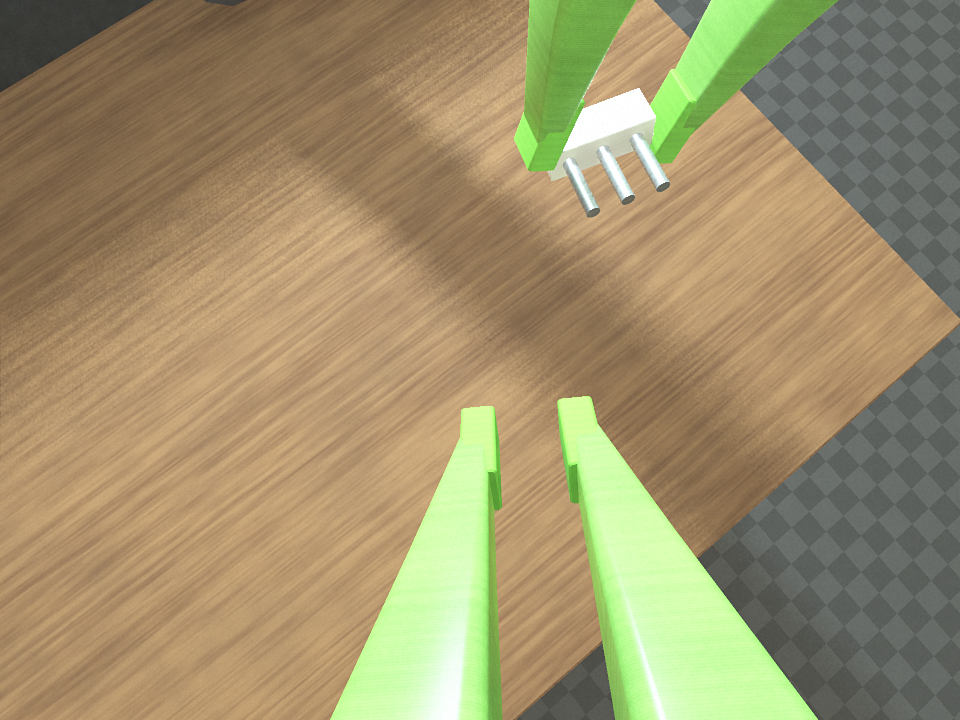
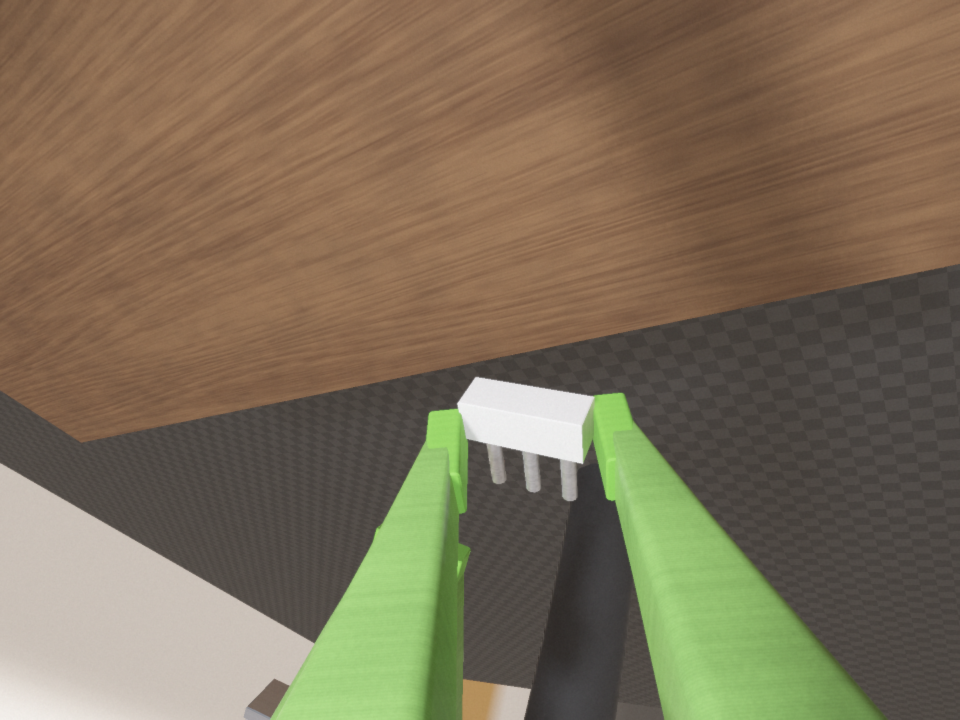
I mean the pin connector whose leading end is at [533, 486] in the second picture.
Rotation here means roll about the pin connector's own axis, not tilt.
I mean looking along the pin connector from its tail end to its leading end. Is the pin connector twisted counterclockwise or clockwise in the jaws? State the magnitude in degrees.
Clockwise, 24°
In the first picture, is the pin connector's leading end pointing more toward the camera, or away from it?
Toward
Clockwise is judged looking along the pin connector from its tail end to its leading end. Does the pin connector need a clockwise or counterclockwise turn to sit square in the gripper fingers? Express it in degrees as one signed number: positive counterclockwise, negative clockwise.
+24
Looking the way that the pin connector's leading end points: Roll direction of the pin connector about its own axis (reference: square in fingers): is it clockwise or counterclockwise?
Clockwise
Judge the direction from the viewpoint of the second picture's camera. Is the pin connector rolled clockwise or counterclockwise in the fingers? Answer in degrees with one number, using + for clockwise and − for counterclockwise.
+24
